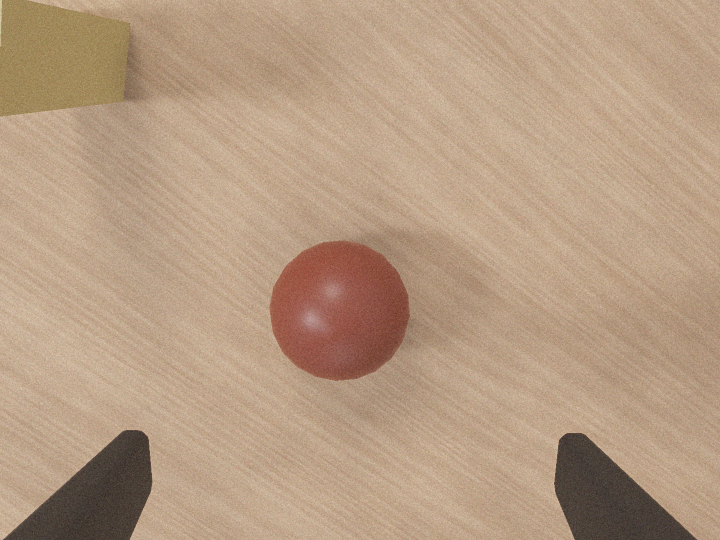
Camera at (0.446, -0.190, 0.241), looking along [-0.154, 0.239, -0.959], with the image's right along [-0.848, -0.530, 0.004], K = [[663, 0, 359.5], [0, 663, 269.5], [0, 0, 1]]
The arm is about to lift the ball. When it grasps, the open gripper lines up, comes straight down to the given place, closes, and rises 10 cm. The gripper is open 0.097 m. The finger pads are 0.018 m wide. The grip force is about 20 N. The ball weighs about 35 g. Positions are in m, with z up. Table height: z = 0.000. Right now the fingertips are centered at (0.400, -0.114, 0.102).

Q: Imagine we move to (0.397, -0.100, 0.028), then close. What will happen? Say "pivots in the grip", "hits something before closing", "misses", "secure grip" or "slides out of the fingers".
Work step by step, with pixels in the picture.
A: Open fingertips: (202, 377) and (477, 379)
Their height above the table: 0.028 m
Way in: clear.
The fingers overlap it by 0.015 m from their tips.
They meet a corner or a slope.
That's too steep for friction to hold.
Answer: slides out of the fingers
